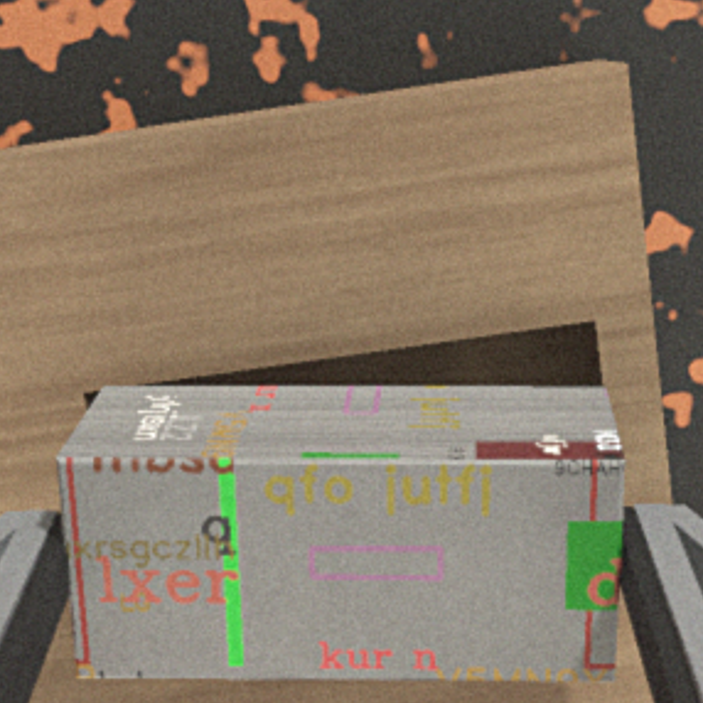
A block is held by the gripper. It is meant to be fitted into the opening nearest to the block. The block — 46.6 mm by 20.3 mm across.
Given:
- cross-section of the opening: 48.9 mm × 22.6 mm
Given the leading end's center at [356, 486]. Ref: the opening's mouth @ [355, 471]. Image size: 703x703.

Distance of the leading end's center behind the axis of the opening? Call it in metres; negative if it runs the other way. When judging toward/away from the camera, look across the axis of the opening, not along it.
0.0010

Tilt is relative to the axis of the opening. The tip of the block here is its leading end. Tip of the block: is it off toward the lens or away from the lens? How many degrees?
Toward the lens, 6°

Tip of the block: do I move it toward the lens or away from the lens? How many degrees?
Away from the lens, 6°

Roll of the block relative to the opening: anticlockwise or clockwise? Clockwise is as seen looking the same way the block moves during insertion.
Clockwise

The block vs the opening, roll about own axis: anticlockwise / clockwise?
Clockwise

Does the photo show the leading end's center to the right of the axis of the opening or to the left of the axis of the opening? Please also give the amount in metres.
Right, 0.0003 m

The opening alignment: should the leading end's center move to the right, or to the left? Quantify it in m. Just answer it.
Left, 0.0003 m

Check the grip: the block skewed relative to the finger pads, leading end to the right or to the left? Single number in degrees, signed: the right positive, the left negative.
3

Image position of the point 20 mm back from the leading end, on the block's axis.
[342, 571]

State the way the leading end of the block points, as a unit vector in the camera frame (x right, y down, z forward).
[0.03, -0.38, 0.92]

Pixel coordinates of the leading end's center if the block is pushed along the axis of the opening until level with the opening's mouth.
[357, 482]
